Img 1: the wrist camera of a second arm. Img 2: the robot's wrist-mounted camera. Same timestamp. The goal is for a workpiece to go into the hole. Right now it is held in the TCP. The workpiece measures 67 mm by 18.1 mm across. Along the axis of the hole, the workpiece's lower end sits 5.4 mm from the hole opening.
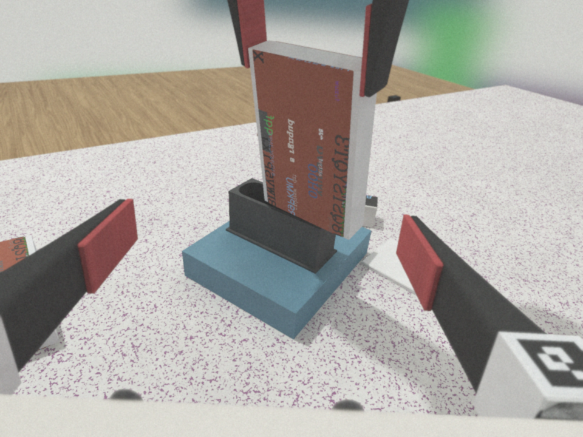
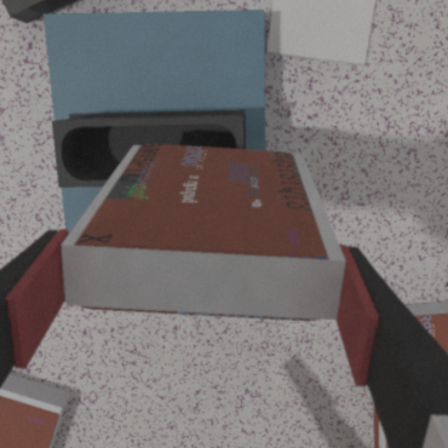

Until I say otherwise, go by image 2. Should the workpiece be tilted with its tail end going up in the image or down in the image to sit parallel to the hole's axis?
Up

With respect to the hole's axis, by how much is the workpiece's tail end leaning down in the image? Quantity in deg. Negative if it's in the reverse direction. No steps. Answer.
9

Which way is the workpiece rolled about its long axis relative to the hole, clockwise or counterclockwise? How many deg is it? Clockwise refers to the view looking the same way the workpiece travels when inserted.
Clockwise, 5°

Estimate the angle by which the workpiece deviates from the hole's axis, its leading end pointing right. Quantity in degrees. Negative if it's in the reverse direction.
1

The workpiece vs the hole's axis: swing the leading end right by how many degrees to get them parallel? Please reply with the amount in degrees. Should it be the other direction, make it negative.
-1

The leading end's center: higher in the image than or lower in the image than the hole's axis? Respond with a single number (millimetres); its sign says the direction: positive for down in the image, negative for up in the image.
6.4

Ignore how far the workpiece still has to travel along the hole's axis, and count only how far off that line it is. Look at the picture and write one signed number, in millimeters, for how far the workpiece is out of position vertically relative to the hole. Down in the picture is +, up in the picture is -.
+6.4 mm
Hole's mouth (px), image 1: [282, 201]
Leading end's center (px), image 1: [310, 211]
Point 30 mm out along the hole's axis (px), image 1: [285, 161]
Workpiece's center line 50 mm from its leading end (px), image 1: [310, 142]
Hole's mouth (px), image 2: [149, 152]
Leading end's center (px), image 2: [216, 170]
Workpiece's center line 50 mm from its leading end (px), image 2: [210, 214]
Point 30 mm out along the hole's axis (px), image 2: [137, 160]
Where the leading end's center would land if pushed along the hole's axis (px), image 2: [216, 168]
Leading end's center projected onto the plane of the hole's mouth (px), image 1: [310, 218]
